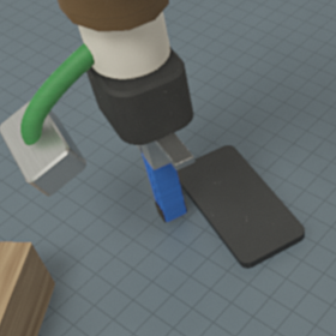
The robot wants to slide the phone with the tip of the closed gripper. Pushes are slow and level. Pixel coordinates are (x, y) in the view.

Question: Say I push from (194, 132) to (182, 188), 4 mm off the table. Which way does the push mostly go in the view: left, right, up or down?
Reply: down

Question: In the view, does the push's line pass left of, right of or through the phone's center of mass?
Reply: Left of it

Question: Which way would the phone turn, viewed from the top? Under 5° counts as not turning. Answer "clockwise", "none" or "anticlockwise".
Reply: anticlockwise
